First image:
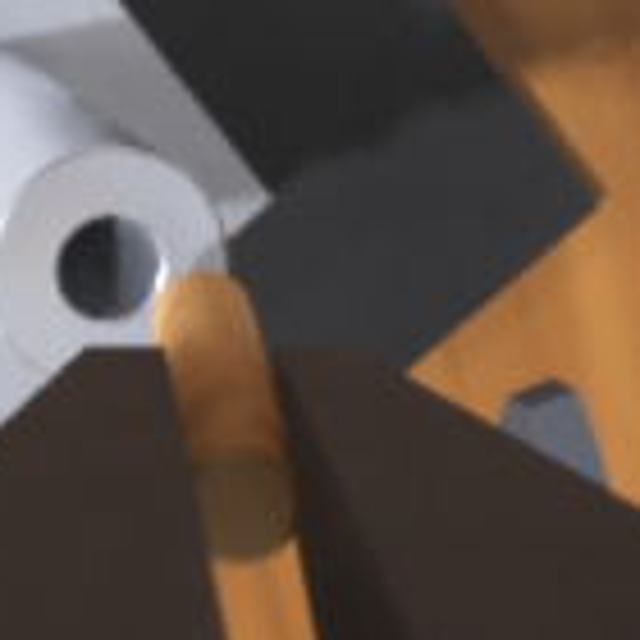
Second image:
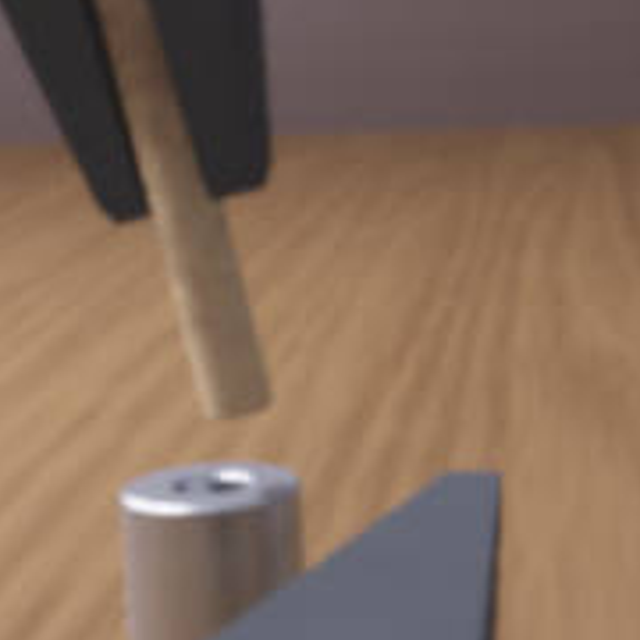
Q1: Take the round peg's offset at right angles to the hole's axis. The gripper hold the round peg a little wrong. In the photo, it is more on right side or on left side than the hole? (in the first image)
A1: Right side
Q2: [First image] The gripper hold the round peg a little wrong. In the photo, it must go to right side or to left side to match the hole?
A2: Left side
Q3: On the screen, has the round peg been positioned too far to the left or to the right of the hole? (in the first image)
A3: It has been positioned too far to the right.
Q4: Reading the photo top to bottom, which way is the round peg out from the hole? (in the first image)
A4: Toward the bottom
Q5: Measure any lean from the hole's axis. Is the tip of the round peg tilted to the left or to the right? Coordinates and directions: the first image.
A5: The tip is tilted to the right.
